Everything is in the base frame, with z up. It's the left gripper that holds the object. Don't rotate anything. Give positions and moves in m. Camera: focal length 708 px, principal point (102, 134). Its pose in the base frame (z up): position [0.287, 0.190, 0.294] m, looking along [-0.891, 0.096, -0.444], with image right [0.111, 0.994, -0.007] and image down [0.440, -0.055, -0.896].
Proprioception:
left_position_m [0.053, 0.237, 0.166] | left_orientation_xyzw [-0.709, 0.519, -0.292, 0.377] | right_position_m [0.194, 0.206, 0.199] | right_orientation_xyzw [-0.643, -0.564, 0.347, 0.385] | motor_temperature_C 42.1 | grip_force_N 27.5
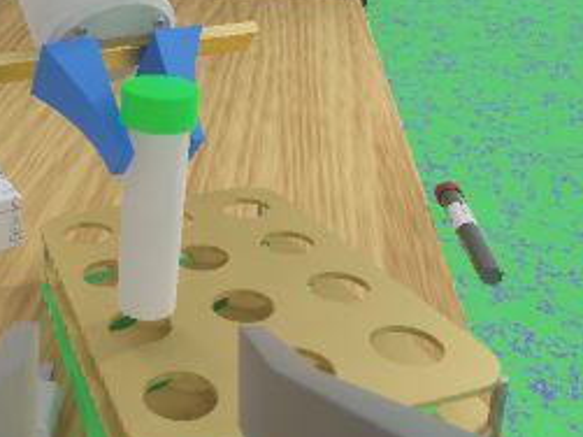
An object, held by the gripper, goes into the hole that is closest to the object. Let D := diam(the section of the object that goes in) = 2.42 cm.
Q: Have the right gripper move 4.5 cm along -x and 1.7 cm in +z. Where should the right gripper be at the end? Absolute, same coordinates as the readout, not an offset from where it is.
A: [0.149, 0.206, 0.216]
